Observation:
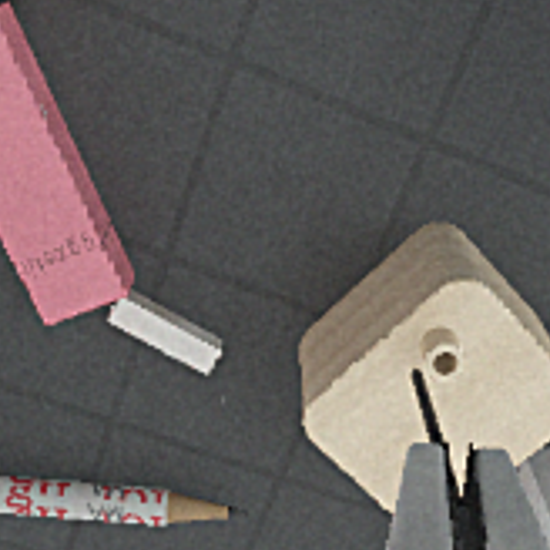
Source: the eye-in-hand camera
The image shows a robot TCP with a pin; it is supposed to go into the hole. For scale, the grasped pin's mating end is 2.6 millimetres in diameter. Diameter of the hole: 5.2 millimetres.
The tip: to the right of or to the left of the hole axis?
Left

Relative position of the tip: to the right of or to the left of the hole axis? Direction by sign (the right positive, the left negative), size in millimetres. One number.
-6

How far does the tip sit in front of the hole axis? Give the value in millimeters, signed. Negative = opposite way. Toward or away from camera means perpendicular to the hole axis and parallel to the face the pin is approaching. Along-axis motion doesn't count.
2

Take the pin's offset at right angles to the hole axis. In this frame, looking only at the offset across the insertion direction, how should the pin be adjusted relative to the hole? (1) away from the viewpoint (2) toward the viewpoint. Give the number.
1

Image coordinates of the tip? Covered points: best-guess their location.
(414, 368)

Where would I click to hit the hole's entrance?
(445, 363)

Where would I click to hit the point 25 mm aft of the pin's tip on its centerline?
(430, 421)

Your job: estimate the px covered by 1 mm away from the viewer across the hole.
4.4

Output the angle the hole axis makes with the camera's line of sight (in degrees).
25.2

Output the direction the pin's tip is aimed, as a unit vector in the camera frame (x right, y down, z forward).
[-0.04, -0.52, 0.85]

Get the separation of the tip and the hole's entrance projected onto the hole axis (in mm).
2

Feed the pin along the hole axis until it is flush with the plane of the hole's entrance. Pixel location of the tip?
(413, 363)
